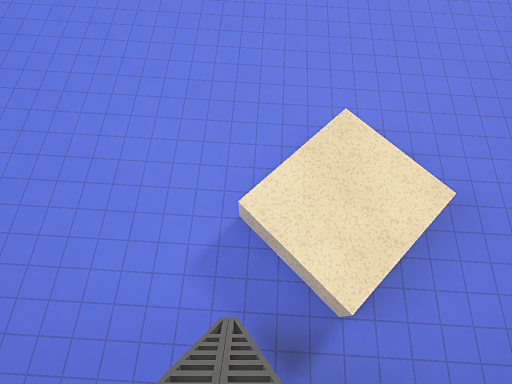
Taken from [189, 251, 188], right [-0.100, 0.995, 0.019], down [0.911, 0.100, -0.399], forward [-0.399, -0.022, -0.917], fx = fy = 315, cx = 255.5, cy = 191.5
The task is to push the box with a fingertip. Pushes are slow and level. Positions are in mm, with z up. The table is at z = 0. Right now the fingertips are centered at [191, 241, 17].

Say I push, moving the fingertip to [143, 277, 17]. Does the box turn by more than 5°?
No

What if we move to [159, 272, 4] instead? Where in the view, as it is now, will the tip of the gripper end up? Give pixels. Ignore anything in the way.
[291, 277]

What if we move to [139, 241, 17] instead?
[241, 231]
